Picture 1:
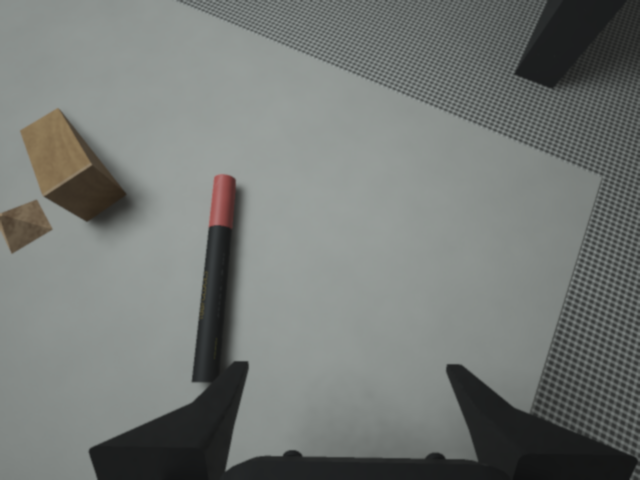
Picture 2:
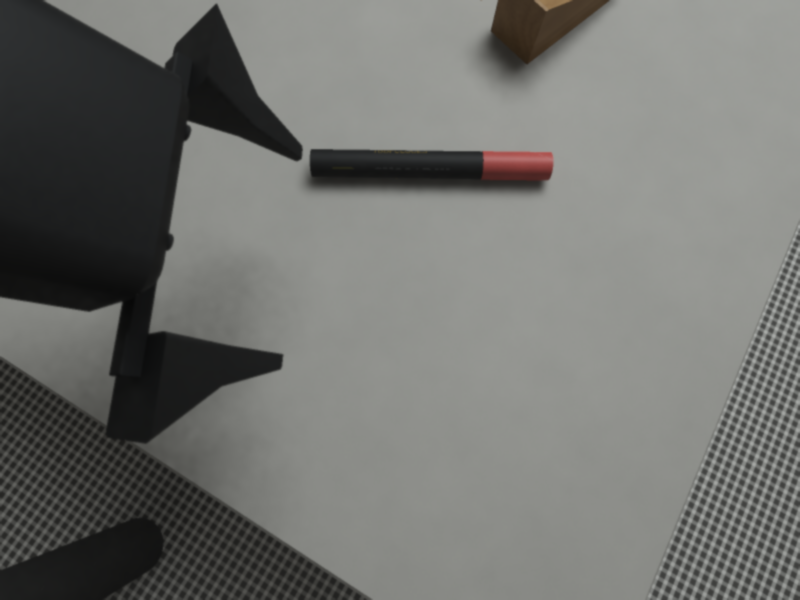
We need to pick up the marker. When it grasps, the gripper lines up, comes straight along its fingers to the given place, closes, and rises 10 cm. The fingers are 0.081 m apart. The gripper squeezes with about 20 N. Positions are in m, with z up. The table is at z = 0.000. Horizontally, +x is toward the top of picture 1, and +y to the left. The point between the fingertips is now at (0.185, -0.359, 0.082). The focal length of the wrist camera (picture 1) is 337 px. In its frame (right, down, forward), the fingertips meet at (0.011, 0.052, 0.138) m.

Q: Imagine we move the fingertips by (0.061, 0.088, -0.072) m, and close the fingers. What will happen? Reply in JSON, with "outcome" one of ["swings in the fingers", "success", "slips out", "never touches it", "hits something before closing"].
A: {"outcome": "success"}

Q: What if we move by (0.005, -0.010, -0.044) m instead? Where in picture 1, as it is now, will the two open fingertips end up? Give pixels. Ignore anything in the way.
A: (285, 353) and (436, 355)

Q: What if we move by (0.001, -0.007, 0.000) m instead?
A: (265, 362) and (462, 364)

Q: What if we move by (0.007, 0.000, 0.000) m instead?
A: (250, 345) and (443, 348)

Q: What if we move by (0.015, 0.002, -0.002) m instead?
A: (246, 326) and (434, 329)

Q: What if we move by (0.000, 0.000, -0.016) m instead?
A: (255, 364) and (433, 366)

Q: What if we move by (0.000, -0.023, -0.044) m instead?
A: (308, 363) and (460, 365)

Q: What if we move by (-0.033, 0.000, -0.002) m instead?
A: (244, 454) and (454, 458)
